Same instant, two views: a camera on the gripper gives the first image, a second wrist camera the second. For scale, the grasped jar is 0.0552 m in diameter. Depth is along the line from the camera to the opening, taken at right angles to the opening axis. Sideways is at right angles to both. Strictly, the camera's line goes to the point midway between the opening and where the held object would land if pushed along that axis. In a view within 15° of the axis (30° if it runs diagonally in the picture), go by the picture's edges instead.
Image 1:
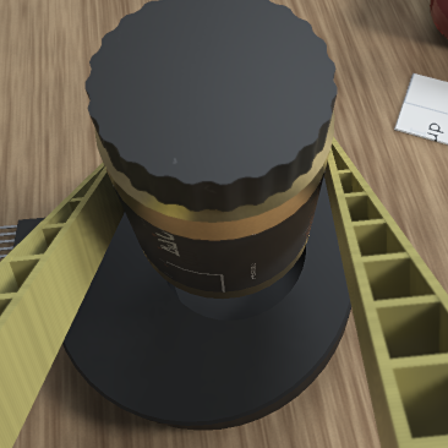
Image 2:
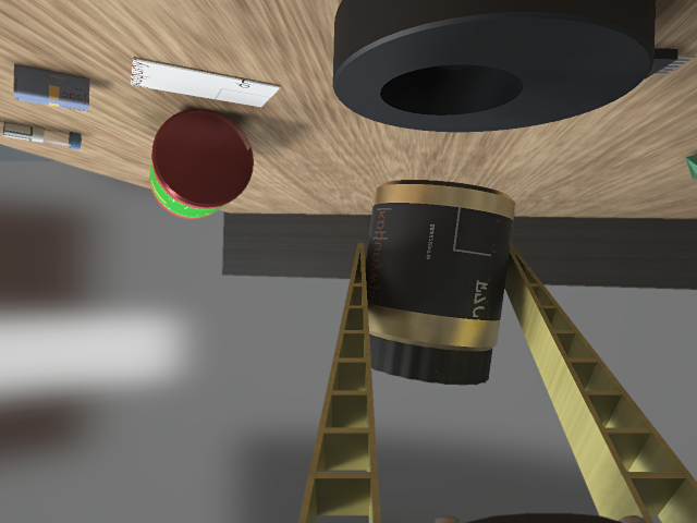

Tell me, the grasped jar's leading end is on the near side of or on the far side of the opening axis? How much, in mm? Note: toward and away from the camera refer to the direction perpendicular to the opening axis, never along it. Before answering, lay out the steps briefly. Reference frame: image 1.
Image 1: leading end at (225, 215), opening at (233, 247)
Image 2: leading end at (443, 193), opening at (449, 93)
Let g be the gap along the axis, d the offset away from image 1's camera, and s the offset to the right in image 1
s ≈ 0.7 mm
In image 1 it looks 10.3 mm out along the axis: 0.38 g + 0.93 d = 10.3
In image 2 it looks 37.6 mm out along the axis: 0.94 g + 0.33 d + 0.02 s = 37.6
Solving: g = 42.1 mm, d = -6.1 mm
Final answer: near side, 6.1 mm
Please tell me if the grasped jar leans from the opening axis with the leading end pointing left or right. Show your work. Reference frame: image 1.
Leading end at (225, 215)
50 mm back along its center line: (218, 128)
If it were straight, that would be at (197, 131)
The difference has a component of 20.6 px right
At about 4.16 px/mm, that's 20.6 / 4.16 = 5.0 mm
Its tail end leans asin(5.0 / 50) = 6° that way, so its leading end points left
Final answer: left
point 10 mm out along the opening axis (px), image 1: (230, 237)
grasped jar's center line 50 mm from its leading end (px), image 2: (427, 317)
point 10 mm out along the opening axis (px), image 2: (448, 117)
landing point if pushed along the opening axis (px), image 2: (446, 88)
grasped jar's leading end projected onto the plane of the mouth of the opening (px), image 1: (240, 260)
